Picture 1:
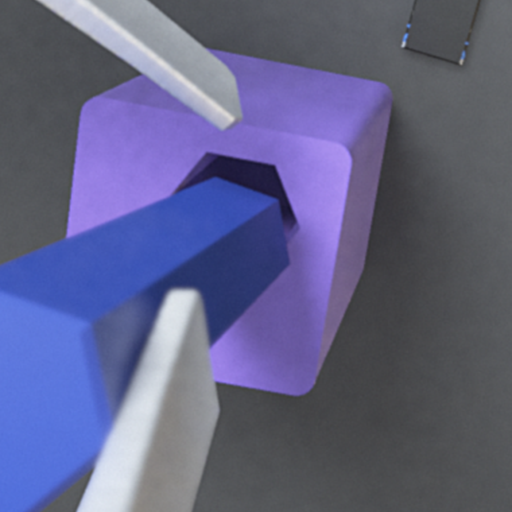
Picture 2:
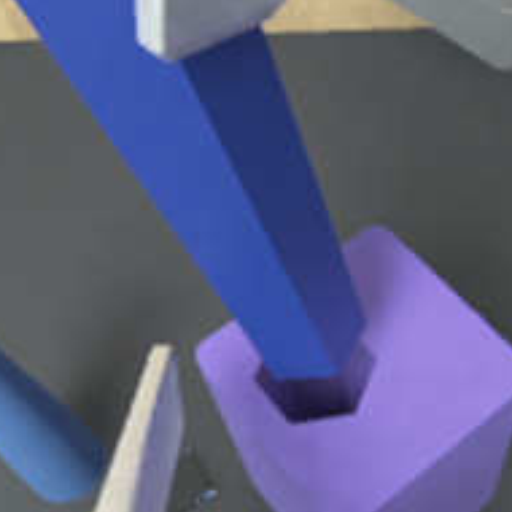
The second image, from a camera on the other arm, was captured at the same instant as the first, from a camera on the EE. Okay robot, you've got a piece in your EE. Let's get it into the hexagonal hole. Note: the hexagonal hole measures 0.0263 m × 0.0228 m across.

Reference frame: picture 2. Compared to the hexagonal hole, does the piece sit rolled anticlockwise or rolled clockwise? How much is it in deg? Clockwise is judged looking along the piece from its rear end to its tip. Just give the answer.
9° clockwise
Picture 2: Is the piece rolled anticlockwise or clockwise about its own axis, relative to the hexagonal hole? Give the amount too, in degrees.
9° clockwise
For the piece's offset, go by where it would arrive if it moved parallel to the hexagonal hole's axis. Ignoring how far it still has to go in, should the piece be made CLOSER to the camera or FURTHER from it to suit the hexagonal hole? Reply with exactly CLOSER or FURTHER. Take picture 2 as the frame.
CLOSER
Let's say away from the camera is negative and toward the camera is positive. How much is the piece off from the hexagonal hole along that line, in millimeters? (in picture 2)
-3 mm
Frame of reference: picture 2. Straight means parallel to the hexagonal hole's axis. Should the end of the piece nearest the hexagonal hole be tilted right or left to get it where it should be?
left
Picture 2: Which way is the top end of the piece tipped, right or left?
It's tipped left.
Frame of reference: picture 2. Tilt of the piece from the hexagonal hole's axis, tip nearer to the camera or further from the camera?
further
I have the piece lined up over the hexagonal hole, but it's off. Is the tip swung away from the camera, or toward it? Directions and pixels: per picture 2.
Away from the camera.
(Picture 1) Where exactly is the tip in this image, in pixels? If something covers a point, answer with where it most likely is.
(229, 240)
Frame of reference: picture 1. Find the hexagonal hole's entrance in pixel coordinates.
(232, 215)
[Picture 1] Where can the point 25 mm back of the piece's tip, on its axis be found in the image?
(199, 261)
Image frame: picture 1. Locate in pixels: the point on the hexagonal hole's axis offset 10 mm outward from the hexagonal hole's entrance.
(220, 228)
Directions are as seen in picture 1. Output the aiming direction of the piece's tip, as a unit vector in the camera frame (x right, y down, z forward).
[-0.04, -0.11, 0.99]
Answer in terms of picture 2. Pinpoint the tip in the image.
(308, 330)
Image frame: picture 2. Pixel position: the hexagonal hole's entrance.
(315, 369)
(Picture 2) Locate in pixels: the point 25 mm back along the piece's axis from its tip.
(278, 271)
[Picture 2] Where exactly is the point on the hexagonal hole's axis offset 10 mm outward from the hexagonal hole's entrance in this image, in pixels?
(311, 346)
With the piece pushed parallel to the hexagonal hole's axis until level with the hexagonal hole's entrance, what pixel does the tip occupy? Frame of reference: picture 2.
(313, 357)
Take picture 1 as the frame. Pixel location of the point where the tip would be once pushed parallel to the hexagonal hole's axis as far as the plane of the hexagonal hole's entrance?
(243, 224)
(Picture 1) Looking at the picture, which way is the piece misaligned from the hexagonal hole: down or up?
Down
